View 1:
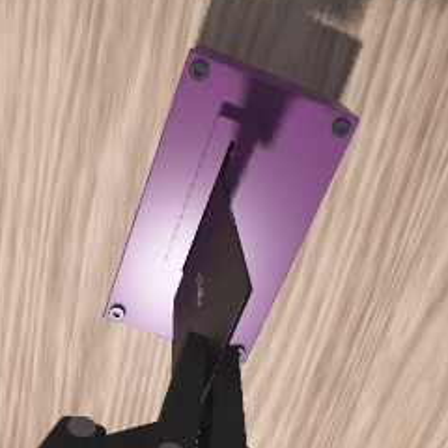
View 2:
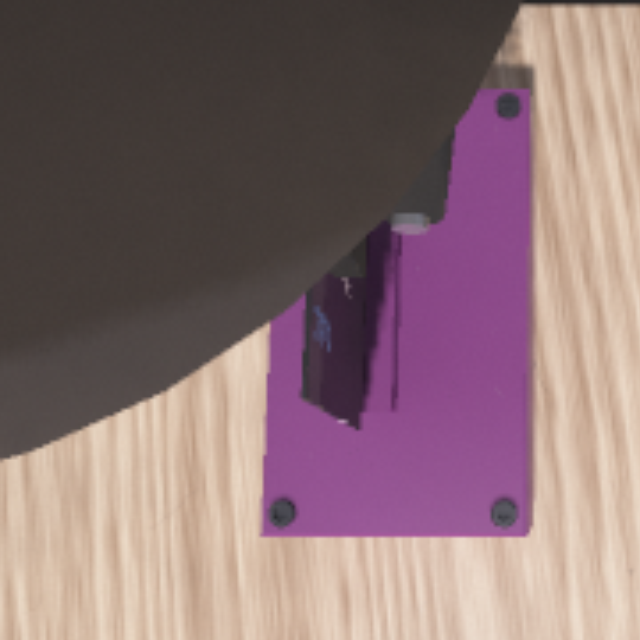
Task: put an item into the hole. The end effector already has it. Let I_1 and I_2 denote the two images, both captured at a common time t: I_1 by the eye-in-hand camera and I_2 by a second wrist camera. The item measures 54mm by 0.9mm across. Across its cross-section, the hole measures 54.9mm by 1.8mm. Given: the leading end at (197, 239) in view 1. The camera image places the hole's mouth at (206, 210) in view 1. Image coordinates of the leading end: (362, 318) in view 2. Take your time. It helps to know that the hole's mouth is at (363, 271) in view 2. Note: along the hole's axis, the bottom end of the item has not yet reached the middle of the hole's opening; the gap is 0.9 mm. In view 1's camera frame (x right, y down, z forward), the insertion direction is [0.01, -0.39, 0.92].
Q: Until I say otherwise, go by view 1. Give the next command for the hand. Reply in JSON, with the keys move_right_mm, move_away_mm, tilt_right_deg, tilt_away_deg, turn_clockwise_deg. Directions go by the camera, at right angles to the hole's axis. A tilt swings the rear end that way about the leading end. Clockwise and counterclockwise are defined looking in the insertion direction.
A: {"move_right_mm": 1.0, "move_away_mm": -11.9, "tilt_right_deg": -7, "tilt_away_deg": 1, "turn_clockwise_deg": 0}
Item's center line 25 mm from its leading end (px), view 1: (199, 268)
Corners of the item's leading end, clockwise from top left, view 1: (219, 177), (221, 177), (176, 296), (174, 295)
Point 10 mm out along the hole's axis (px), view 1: (204, 219)
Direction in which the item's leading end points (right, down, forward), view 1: [-0.11, -0.40, 0.91]
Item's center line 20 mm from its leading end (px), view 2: (354, 303)
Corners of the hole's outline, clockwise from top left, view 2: (362, 165), (370, 165), (363, 380), (356, 380)
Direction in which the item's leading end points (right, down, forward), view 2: [-0.11, 0.17, 0.98]
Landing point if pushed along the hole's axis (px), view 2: (363, 319)
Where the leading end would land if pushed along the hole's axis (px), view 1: (197, 238)
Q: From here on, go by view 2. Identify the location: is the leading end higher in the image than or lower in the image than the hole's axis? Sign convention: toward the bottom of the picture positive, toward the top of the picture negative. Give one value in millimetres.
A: 11.9
